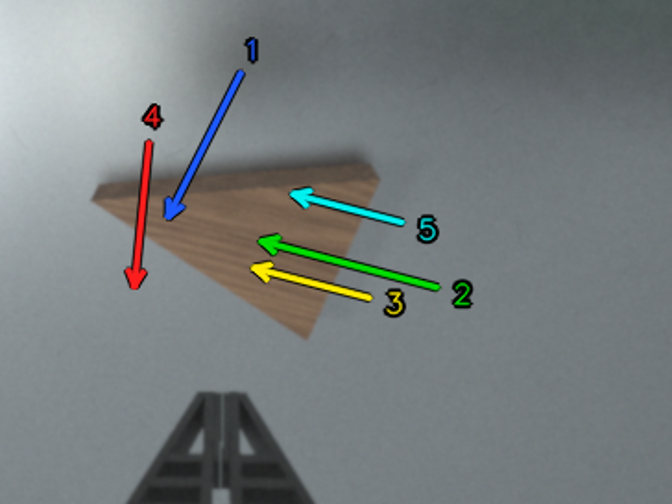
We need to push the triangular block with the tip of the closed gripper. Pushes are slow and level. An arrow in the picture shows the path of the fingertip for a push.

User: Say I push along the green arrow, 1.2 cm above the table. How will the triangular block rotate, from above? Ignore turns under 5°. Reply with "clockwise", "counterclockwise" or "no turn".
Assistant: no turn
